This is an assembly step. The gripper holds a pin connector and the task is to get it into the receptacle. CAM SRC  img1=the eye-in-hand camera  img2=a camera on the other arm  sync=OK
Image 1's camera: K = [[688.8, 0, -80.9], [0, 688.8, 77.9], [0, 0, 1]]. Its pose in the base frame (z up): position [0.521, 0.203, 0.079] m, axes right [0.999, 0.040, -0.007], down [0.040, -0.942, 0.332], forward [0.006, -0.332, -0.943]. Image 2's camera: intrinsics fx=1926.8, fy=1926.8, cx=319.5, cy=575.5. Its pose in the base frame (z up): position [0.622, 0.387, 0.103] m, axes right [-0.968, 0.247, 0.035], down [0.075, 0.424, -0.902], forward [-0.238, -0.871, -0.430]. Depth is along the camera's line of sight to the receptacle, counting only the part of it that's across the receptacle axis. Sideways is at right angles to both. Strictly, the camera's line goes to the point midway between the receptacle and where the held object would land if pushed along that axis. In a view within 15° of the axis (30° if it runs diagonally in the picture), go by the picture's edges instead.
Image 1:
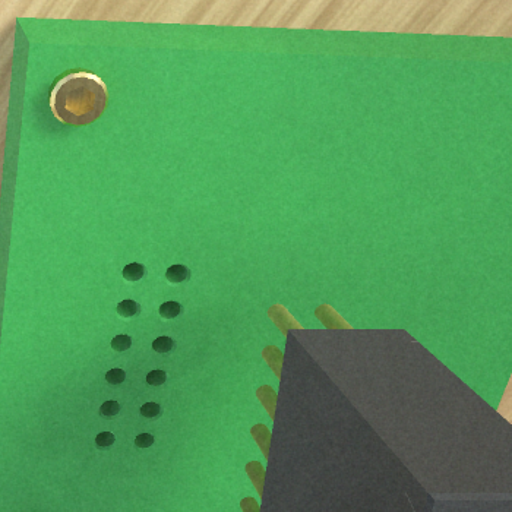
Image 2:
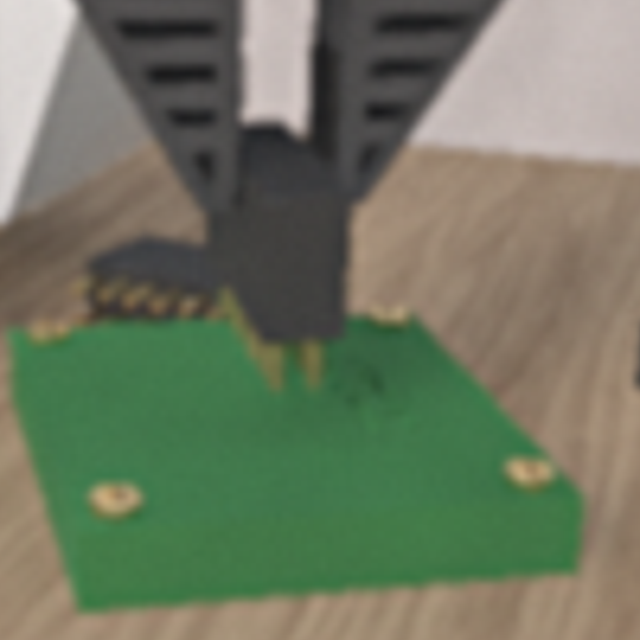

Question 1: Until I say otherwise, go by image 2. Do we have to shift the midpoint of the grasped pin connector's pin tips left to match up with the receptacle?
no

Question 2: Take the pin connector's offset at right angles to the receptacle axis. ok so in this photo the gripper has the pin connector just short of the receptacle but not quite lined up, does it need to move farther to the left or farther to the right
farther to the right

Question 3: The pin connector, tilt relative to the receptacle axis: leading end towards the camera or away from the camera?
away

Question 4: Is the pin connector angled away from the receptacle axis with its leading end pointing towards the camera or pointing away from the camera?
away

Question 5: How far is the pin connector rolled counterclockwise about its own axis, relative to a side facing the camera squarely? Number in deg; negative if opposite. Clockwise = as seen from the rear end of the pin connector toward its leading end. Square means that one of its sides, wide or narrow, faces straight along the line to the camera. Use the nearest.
16

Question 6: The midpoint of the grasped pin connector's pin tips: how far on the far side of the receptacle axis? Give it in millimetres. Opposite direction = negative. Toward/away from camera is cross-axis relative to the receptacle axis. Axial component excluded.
-4.1

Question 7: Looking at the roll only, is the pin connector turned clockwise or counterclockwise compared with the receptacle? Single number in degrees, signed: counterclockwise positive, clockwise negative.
2
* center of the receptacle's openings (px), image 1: [139, 362]
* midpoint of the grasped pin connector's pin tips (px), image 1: [284, 411]
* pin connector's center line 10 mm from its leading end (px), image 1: [336, 485]
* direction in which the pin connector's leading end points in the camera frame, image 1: [0.00, -0.25, 0.97]
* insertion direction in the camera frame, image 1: [0.01, -0.33, 0.94]
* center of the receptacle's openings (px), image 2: [365, 392]
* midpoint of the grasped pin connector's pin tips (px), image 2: [269, 346]
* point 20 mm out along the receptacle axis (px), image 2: [371, 252]
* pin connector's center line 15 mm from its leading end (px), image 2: [274, 241]
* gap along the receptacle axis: 7.6 mm
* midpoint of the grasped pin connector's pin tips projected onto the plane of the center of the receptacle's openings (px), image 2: [268, 399]
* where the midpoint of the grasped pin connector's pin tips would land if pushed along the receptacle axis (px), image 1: [253, 362]

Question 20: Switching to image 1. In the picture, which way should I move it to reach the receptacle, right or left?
left

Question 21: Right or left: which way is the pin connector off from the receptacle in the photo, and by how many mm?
Right, 12.2 mm
